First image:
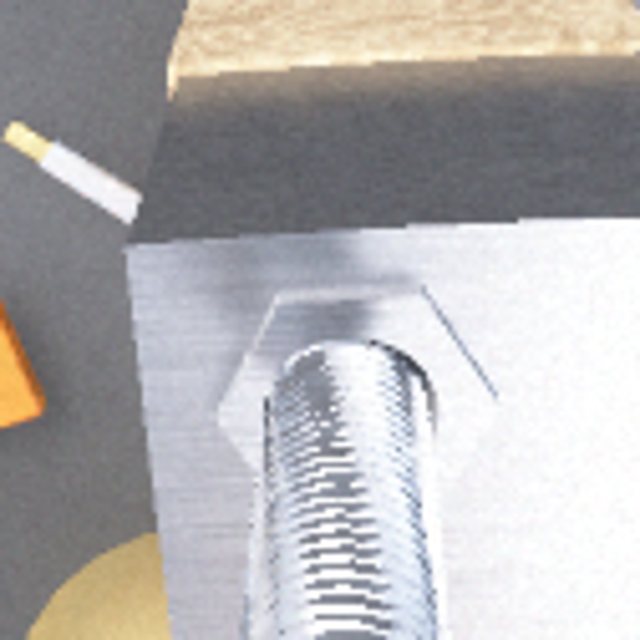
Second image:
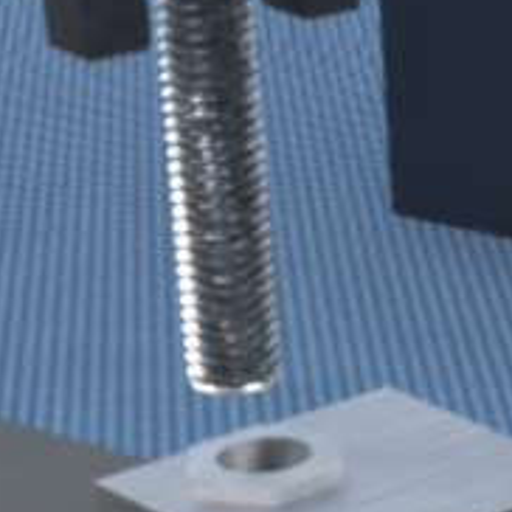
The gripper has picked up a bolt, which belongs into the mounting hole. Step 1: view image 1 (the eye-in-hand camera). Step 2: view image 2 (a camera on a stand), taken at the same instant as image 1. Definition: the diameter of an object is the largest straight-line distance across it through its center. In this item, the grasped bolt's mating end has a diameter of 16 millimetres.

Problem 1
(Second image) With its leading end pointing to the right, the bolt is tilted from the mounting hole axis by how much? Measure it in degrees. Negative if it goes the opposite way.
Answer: 0
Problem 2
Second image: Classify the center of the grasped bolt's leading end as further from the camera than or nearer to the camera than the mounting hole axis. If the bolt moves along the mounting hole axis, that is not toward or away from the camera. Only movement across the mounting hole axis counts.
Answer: Further
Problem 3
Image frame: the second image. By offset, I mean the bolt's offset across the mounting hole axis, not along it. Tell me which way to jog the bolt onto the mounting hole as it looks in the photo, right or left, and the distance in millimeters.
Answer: Right, 3.9 millimeters
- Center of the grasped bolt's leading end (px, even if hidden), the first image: x=344, y=413
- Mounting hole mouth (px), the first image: x=358, y=414
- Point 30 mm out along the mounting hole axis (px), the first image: x=360, y=548
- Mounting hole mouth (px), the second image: x=264, y=454
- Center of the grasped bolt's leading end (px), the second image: x=235, y=380
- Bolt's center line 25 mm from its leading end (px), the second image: x=223, y=240
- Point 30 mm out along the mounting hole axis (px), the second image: x=251, y=289
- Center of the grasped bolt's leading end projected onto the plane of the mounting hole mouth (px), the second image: x=240, y=447
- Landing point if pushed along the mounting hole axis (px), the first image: x=344, y=364
